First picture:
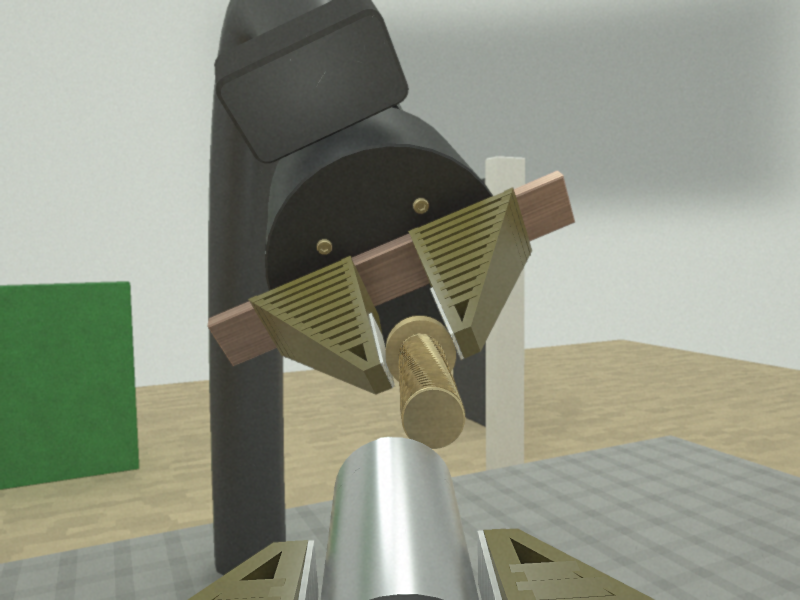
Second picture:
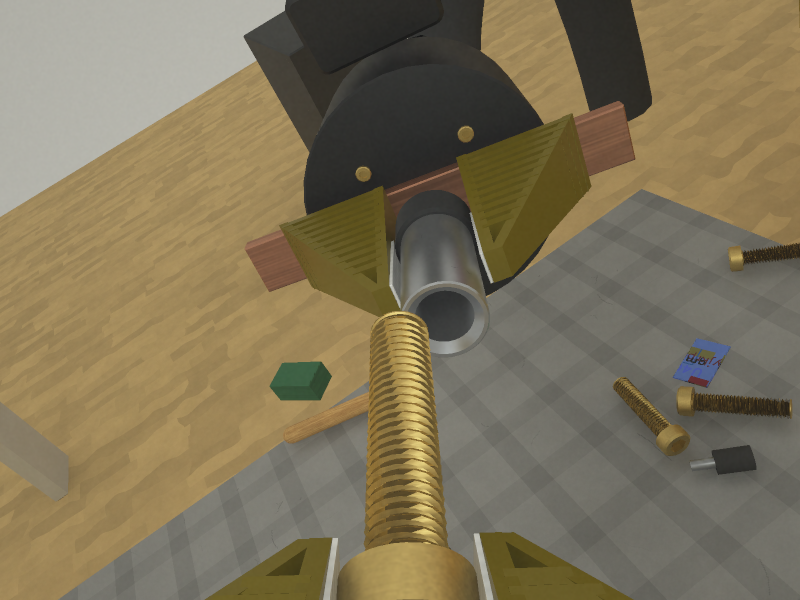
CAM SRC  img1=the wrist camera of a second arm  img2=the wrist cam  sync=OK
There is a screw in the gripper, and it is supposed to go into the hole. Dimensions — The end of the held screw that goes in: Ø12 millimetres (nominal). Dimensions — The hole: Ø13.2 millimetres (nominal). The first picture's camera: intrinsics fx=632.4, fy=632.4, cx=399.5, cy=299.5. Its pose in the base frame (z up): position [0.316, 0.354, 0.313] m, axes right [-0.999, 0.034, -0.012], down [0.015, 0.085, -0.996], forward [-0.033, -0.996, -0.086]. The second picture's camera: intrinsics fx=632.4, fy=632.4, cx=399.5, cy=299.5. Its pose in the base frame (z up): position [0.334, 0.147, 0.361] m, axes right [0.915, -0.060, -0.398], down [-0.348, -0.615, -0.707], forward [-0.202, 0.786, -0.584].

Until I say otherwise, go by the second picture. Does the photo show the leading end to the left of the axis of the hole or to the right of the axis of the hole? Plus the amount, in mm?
9.7 mm left

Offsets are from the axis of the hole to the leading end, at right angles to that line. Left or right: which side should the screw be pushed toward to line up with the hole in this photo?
right

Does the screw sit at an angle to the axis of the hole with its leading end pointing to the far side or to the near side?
near side

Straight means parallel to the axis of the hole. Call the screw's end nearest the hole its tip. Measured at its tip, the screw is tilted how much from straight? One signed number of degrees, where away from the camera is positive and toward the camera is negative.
-7°

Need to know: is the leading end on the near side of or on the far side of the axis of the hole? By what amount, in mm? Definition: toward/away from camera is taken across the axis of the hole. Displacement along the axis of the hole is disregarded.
4.7 mm to the near side

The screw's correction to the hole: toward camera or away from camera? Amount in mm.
Away from camera, 4.7 mm.

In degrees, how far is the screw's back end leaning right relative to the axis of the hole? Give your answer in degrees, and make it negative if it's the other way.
1
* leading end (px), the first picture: (433, 419)
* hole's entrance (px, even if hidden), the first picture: (393, 490)
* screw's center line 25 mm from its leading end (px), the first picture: (426, 382)
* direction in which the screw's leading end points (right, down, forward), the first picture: [0.01, 0.13, -0.99]
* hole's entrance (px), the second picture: (445, 321)
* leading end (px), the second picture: (399, 332)
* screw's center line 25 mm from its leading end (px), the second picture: (402, 426)
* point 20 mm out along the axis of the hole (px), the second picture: (451, 376)
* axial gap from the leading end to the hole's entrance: 10.8 mm
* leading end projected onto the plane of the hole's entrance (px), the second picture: (399, 305)
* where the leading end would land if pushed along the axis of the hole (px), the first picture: (439, 447)

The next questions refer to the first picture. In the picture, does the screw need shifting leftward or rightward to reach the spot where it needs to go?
It needs shifting leftward.
